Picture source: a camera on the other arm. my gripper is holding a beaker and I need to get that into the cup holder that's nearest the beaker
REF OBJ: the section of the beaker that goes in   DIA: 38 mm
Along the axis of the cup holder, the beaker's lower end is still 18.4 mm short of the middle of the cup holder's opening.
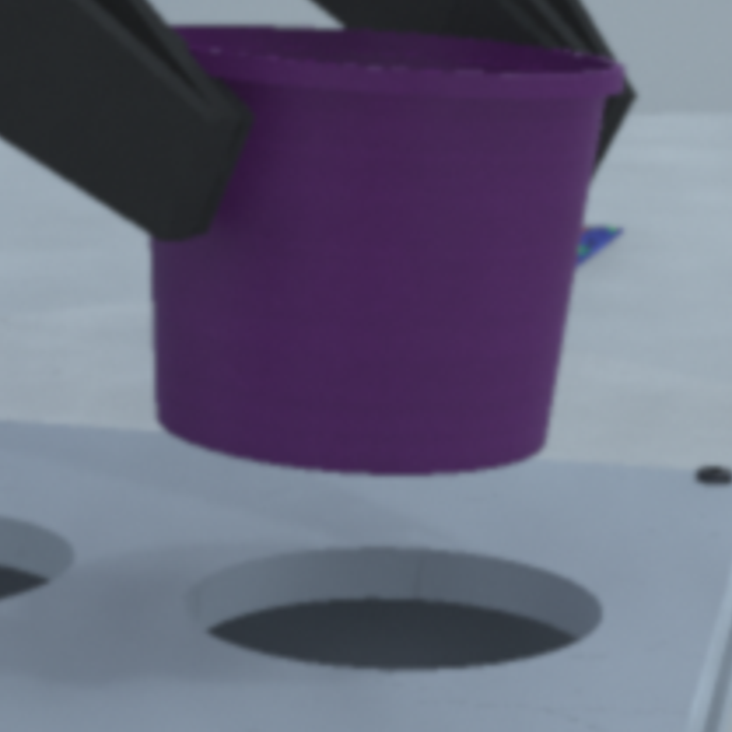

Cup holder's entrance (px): [393, 603]
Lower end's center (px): [351, 424]
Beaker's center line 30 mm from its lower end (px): [372, 110]
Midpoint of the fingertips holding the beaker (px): [415, 163]
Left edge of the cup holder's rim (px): [184, 598]
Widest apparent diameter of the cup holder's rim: 419 px
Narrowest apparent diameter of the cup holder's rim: 122 px
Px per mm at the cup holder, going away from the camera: 2.9
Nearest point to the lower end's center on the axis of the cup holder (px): [397, 423]
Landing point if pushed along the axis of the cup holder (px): [348, 605]
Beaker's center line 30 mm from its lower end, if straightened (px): [357, 109]
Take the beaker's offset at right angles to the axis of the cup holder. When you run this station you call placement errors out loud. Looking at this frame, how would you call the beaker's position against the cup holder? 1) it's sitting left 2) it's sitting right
1
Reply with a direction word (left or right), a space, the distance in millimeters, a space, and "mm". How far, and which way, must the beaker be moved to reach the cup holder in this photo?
right 4 mm
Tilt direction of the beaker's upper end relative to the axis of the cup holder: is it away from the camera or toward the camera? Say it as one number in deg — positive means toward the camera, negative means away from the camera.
1
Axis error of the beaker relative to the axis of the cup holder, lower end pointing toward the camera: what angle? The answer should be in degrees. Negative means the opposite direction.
-1
